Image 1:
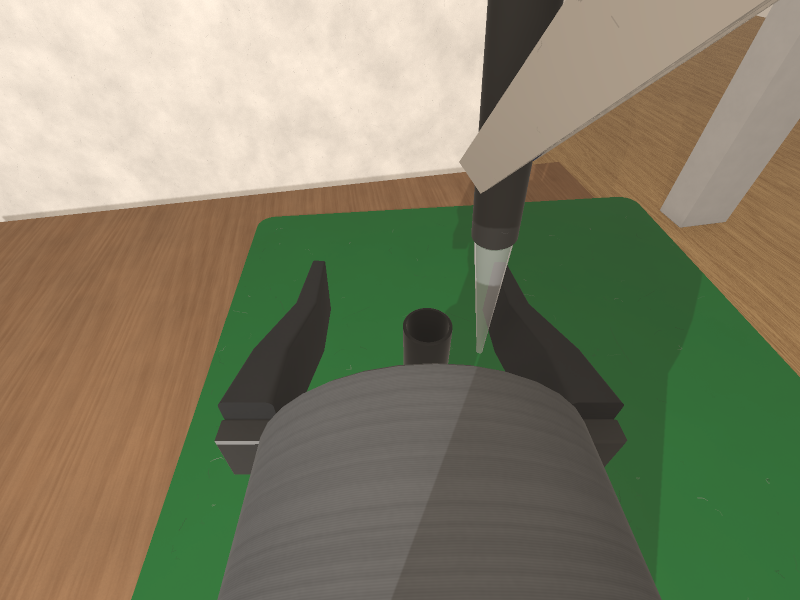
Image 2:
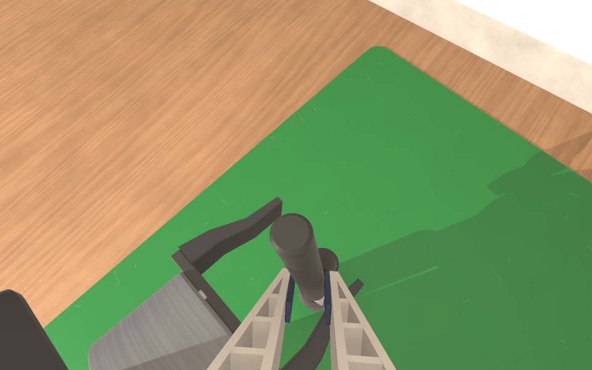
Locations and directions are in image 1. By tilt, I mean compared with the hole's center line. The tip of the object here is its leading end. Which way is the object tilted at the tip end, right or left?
Right

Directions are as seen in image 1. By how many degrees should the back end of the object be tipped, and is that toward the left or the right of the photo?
3°, toward the right.

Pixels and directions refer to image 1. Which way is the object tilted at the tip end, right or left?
Right

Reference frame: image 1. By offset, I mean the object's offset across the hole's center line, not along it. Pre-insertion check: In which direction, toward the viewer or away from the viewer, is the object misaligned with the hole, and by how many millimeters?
Toward the viewer, 13.7 mm

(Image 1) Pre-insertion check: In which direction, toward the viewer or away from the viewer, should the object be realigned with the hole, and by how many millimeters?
Away from the viewer, 13.7 mm

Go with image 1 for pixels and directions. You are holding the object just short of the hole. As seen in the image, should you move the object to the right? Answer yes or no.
No

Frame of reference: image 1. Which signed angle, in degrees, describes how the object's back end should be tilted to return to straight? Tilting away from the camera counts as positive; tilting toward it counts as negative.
+4°
